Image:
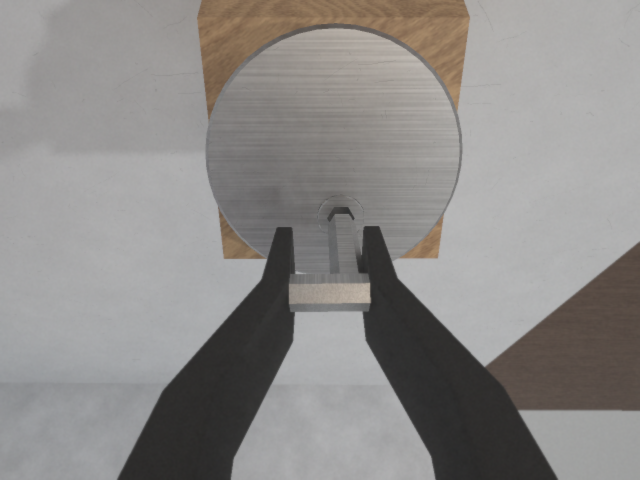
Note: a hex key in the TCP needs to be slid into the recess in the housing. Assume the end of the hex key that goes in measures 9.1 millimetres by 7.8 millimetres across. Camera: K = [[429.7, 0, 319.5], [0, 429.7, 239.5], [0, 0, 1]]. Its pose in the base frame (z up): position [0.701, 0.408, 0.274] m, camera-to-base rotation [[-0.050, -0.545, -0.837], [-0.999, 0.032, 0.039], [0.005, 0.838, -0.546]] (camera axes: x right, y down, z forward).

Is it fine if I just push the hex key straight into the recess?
Yes. It's lined up and straight, so push it straight in.
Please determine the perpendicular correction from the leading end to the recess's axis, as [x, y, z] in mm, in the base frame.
[0.0, 0.0, 0.0]
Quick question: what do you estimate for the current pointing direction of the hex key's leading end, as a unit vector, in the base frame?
[-0.52, 0.02, -0.86]
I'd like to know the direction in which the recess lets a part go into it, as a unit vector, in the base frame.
[-0.52, 0.03, -0.85]
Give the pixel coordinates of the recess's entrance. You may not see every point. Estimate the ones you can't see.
(340, 218)
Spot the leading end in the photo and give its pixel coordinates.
(341, 224)
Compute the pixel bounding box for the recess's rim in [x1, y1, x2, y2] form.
[327, 206, 353, 229]
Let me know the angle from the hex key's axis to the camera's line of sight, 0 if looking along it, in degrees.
23.8
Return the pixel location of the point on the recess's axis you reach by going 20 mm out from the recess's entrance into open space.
(344, 244)
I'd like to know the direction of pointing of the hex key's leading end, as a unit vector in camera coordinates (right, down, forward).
[0.00, -0.43, 0.90]
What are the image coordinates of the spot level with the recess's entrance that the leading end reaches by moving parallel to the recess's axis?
(340, 218)
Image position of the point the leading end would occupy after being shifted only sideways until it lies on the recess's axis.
(341, 224)
